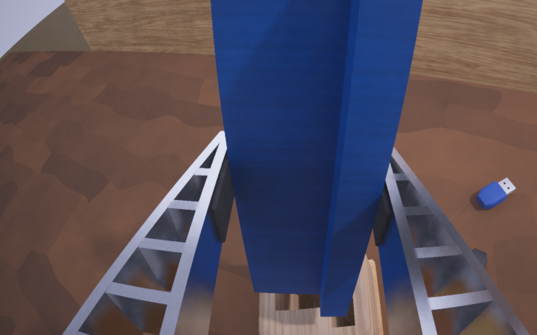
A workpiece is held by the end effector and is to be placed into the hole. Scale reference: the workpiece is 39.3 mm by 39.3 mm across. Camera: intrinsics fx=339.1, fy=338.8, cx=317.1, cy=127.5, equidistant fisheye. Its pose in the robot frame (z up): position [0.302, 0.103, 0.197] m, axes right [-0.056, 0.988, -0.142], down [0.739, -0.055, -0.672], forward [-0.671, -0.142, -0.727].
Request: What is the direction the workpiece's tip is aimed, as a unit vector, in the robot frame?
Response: [0.21, -0.18, -0.96]
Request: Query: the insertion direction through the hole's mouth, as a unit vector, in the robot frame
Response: [-0.01, 0.12, -0.99]
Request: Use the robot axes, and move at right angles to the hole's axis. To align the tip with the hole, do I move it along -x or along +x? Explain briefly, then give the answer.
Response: Move right ≈ 0.7 mm, along [-0.05, 0.99, 0.12]
Move toward the bottom of the picture ≈ 1.4 mm, along [1.00, 0.06, 0.00]
x: 0.7 × -0.05 + 1.4 × 1.0 = 1.4 mm
Answer: +x
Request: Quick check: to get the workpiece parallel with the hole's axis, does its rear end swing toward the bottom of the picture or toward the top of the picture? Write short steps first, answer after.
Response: Tip at (299, 278)
50 mm back along its center line: (300, 208)
If it were straight, that would be at (253, 234)
The difference has a component of 26.5 px toward the top of the picture
At about 2.65 px/mm, that's 26.5 / 2.65 = 10.0 mm
Its rear end leans asin(10.0 / 50) = 12° that way, so its tip points toward the bottom of the picture
Answer: down
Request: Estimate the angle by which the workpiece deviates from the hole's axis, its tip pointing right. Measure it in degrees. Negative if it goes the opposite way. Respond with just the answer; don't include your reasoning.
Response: -18
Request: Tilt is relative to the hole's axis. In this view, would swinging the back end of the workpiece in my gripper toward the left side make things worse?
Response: No
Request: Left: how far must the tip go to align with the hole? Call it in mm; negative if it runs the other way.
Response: -0.7
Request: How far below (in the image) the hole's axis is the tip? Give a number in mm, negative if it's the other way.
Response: -1.4
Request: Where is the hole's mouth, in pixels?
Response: (312, 291)
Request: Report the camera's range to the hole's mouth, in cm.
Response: 17.4 cm
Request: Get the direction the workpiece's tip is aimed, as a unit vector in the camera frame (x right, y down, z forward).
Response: [-0.05, 0.81, 0.59]
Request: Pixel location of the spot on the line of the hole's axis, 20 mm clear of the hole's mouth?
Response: (300, 280)
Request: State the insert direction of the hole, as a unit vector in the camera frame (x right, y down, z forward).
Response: [0.26, 0.65, 0.71]
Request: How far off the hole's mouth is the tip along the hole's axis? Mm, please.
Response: 18.8 mm
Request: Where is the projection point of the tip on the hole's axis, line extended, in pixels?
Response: (301, 281)
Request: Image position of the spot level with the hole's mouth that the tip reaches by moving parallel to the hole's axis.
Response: (311, 288)
